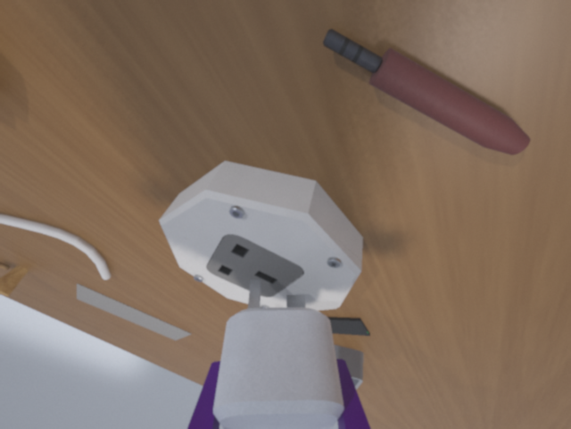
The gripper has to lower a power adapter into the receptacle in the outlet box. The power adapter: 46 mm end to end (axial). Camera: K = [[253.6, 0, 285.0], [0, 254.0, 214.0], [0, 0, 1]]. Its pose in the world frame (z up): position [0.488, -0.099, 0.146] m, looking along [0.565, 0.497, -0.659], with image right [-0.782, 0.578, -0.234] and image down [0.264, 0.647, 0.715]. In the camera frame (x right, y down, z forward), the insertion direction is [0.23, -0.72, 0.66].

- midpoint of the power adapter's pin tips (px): (278, 296)
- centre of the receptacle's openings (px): (251, 270)
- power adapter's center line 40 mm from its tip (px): (278, 406)
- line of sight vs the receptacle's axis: 63 degrees
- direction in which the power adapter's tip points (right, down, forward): [-0.02, -0.65, 0.76]
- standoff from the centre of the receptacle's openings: 5.4 mm
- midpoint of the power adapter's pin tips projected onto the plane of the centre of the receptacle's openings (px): (281, 285)
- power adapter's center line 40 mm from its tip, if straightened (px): (249, 404)
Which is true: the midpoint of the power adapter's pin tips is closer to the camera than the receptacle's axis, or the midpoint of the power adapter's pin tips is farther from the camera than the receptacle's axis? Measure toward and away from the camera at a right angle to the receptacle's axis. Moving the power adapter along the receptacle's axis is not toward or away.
farther
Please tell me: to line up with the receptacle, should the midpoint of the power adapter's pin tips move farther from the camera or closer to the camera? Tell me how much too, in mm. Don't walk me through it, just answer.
closer, 5.1 mm
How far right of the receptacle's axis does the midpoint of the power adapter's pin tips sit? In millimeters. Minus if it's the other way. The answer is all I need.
15.2
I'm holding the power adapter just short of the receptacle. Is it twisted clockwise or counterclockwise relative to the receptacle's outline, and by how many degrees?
Counterclockwise, 27 degrees.
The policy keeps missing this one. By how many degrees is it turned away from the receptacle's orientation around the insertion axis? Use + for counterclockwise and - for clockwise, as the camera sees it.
27°
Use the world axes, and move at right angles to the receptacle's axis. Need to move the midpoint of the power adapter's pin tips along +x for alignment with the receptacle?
yes
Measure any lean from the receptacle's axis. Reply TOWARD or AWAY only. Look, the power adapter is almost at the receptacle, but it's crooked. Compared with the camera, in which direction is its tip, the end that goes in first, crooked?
AWAY
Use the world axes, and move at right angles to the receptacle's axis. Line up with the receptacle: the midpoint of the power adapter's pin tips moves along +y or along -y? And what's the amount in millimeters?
-y, 14.8 mm
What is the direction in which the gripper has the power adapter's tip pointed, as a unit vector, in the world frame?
[0.27, -0.06, -0.96]
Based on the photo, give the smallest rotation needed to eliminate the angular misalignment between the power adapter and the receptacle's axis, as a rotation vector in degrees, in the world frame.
[3, 16, 0]
